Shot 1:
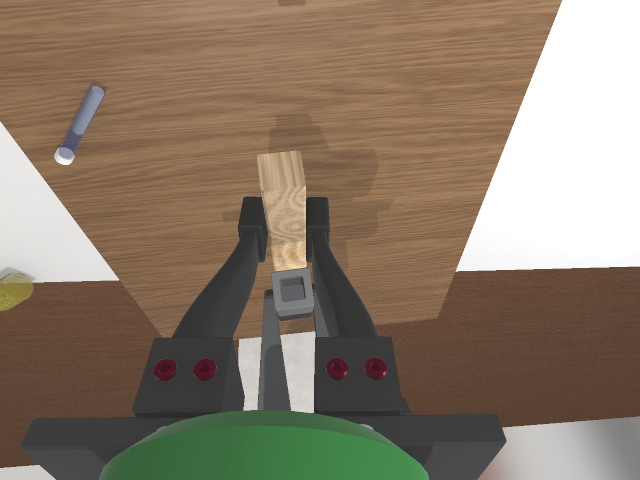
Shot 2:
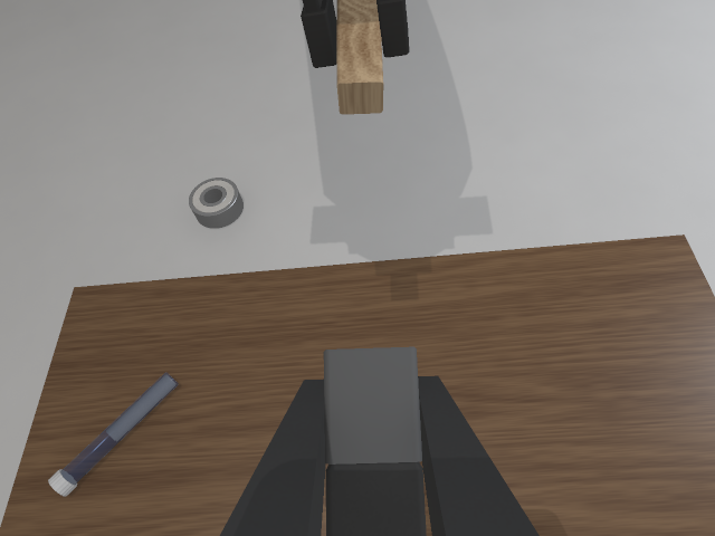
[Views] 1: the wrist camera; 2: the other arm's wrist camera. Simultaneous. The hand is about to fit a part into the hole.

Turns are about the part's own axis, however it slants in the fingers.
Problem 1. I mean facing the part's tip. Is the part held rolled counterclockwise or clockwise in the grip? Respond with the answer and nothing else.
Clockwise
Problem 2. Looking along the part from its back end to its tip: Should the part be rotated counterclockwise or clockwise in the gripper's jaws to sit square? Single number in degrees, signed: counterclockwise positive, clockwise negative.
-8
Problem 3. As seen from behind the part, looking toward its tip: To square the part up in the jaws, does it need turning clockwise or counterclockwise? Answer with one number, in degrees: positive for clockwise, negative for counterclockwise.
8
